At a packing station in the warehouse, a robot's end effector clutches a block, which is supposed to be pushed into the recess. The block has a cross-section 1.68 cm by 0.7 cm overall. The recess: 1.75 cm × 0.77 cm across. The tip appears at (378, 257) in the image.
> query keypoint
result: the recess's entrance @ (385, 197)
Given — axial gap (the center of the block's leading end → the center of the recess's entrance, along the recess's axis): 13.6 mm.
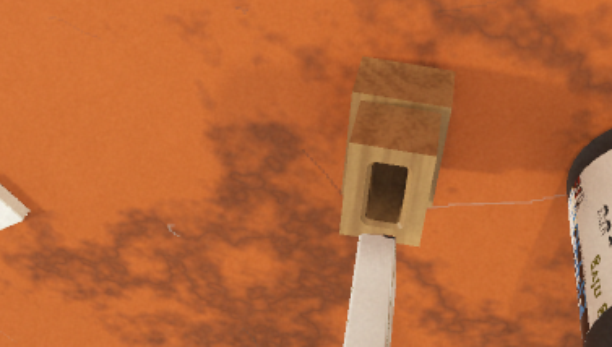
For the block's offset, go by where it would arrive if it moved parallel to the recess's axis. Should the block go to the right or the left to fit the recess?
It should go to the left.
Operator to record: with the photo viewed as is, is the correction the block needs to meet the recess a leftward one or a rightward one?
Leftward
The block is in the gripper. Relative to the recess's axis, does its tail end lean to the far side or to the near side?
Far side
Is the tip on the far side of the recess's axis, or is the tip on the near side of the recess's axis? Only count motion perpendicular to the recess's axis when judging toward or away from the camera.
Far side
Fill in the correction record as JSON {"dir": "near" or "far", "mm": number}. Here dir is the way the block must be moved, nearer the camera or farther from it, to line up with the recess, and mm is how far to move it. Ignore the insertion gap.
{"dir": "near", "mm": 1.2}
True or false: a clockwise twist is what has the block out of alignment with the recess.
False
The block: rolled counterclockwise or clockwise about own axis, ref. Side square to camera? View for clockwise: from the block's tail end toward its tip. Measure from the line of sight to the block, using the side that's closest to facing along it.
Counterclockwise
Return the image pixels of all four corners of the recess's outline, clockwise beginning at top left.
(371, 164), (408, 170), (399, 227), (364, 222)
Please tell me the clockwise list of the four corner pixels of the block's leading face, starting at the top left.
(362, 233), (393, 235), (394, 279), (364, 277)
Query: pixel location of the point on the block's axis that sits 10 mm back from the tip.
(372, 308)
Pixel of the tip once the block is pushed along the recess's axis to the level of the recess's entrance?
(388, 201)
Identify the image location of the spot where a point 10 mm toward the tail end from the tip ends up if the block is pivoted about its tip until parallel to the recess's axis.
(370, 304)
